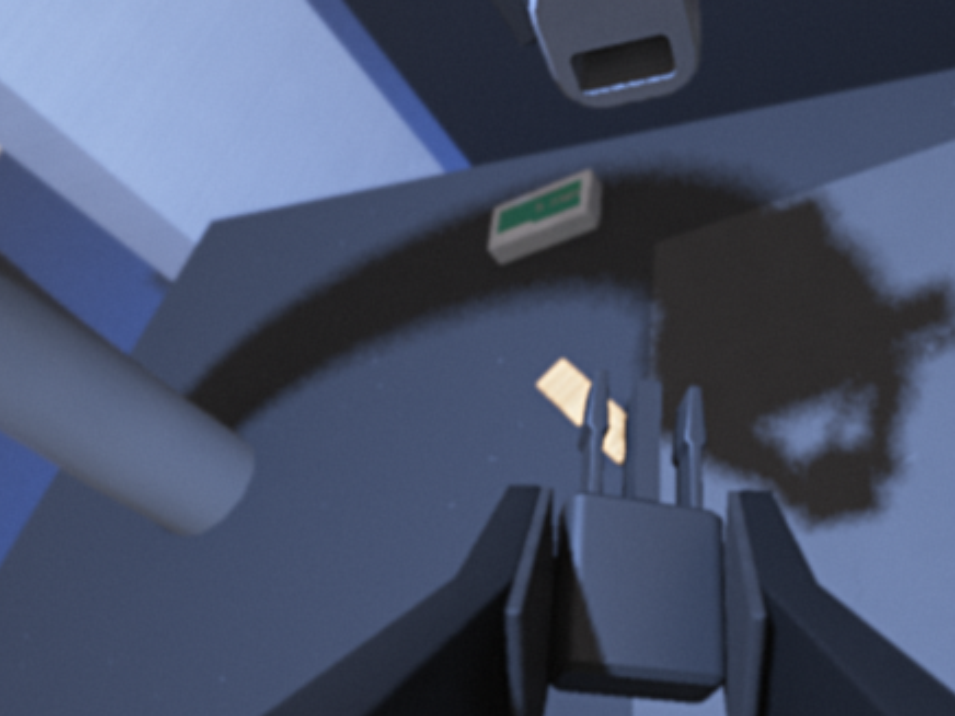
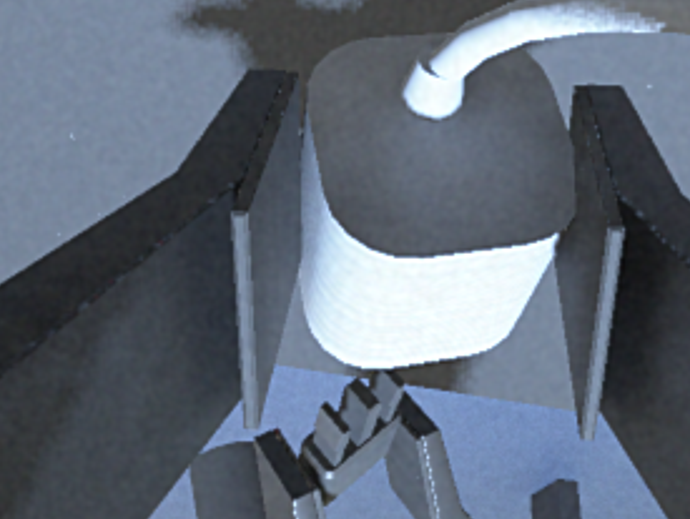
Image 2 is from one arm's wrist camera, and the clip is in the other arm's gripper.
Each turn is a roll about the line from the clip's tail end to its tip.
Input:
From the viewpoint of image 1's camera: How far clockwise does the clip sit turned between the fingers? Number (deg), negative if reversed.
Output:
+14.7
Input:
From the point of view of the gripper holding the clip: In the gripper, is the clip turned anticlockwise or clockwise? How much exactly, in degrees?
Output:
clockwise, 14.7 deg
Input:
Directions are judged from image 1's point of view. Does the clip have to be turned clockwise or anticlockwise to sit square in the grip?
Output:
anticlockwise
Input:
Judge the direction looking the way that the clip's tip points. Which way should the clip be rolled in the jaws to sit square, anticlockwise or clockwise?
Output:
anticlockwise
